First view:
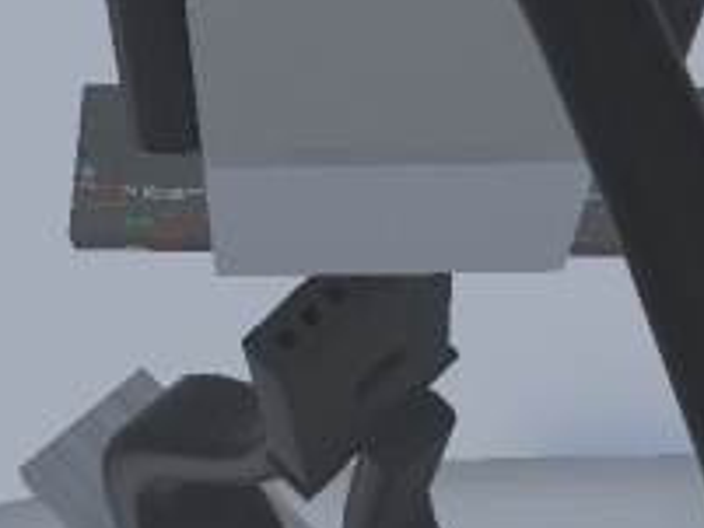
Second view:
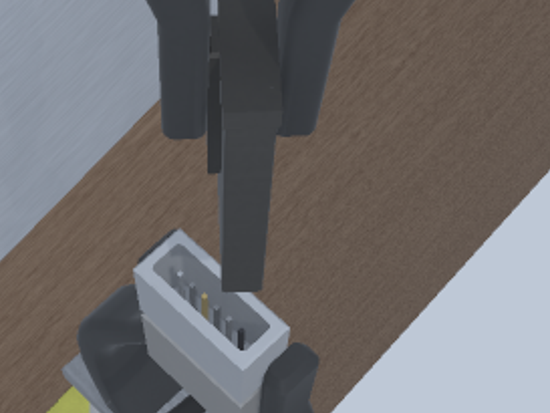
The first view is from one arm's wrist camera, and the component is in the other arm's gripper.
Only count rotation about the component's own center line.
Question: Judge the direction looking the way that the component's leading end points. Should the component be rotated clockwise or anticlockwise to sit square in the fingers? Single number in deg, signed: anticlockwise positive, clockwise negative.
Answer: 0
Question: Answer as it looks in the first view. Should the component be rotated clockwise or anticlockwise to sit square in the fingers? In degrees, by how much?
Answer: 0 degrees
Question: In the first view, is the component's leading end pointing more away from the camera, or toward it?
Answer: Toward
